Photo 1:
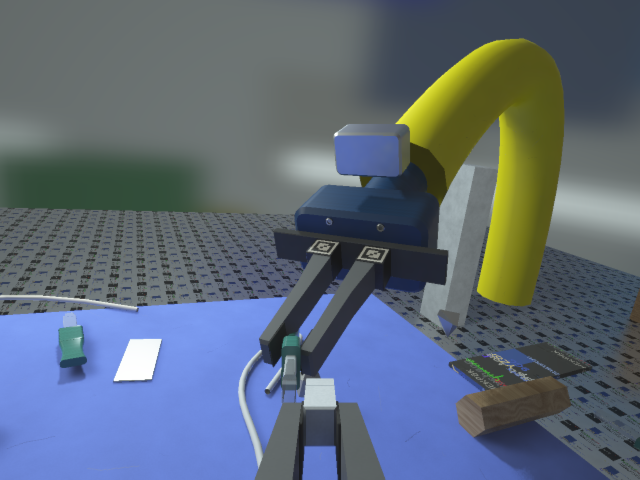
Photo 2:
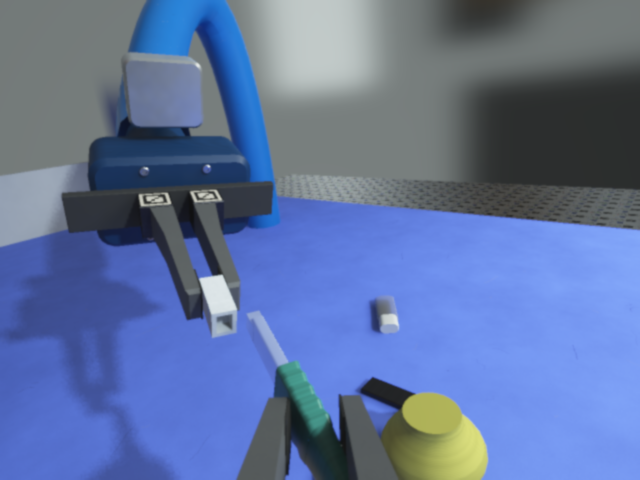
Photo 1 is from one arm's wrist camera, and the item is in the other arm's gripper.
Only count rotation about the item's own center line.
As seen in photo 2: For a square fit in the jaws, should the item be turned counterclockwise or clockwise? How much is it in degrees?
8° counterclockwise

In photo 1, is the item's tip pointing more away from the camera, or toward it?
Toward

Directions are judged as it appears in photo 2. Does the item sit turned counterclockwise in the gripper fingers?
No

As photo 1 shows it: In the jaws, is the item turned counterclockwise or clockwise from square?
Counterclockwise

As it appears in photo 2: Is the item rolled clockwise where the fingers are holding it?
Yes
